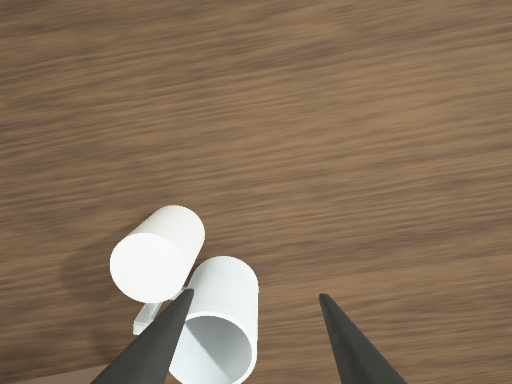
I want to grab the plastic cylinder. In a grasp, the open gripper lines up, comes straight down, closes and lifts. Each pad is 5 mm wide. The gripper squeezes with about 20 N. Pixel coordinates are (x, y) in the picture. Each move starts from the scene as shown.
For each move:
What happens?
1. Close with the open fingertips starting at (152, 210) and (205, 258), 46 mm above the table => It slips out as the fingers close.
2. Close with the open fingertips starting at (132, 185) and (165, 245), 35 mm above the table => A finger hits the plastic cylinder on the way in.
